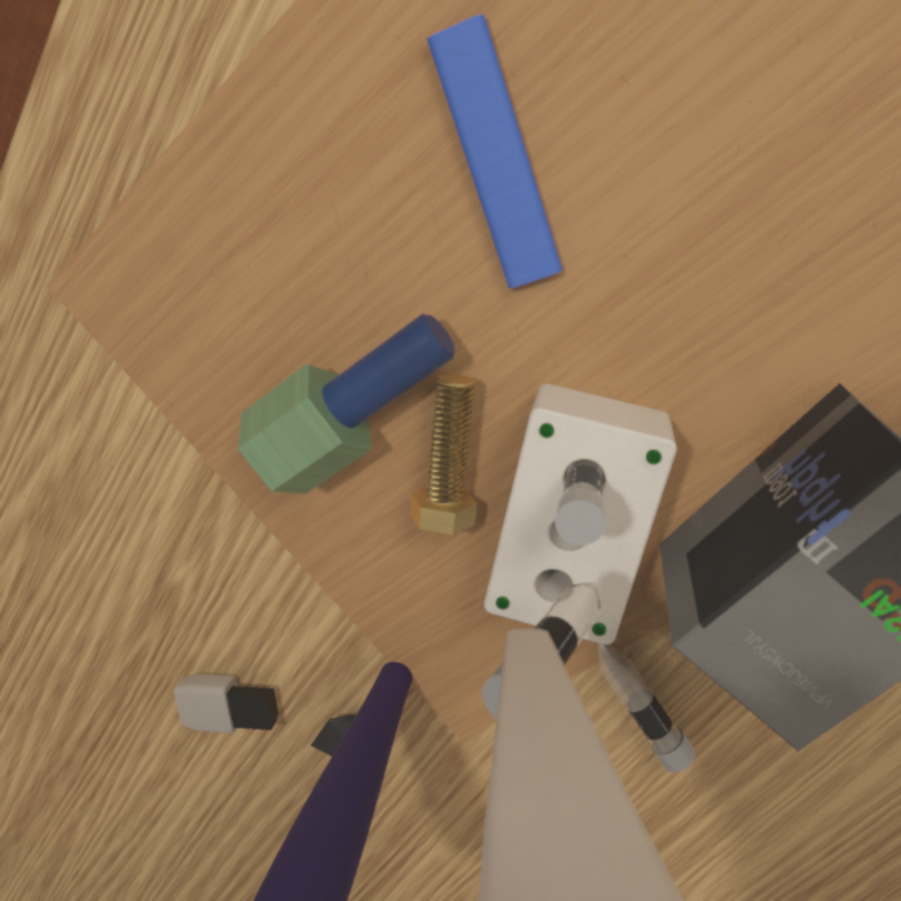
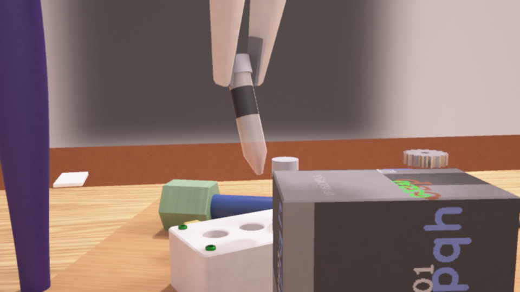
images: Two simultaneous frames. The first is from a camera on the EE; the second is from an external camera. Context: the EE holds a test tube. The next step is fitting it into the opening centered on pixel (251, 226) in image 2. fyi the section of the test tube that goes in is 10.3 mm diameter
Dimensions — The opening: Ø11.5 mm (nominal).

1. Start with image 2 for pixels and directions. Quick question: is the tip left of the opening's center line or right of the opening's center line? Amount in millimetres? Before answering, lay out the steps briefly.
Tip at [259, 174], opening at [251, 226]
Gap along the axis ≈ 25.7 mm
Pushed straight in, it lands at [260, 231]
Its miss has a component of 8.5 px right
Scale that way ≈ 2.23 px/mm
Offset = 8.5 / 2.23 = 3.8 mm
Final answer: Right, 3.8 mm
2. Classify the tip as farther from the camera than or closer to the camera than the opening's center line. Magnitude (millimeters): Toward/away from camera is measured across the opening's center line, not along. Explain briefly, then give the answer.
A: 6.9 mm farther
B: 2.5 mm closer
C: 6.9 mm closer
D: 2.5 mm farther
Image 2: tip at [259, 174], opening at [251, 226]
Image 1: tip at [592, 586], opening at [568, 534]
Let g be the gap along the axis, d the offset away from image 2's camera, and s the offset to the right in image 2
s ≈ 3.8 mm
In image 2 it looks 22.2 mm out along the axis: 0.95 g + 0.31 d = 22.2
In image 1 it looks 7.8 mm across the axis (right is positive): -0.79 d + 0.61 s = 7.8
Solving: g = 25.6 mm, d = -6.9 mm
Final answer: C
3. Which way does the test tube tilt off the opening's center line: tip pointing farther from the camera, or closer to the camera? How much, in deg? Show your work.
If it were straight, the test tube would be seen about 78° from end-on
It's seen about 91° from end-on
Its tail end leans 91 - 78 = 13° farther from the camera, so its tip points closer to the camera
Final answer: Closer, 13°
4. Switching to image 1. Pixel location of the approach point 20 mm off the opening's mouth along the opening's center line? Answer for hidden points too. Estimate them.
[564, 567]
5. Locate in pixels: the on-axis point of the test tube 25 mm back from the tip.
[557, 634]
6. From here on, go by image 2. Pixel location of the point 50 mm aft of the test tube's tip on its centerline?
[236, 63]
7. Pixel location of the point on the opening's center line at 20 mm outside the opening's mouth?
[251, 183]
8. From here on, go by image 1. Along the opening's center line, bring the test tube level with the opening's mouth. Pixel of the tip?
[595, 541]
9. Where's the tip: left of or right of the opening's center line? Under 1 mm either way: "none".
Right
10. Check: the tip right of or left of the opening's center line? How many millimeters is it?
Right, 7.8 mm
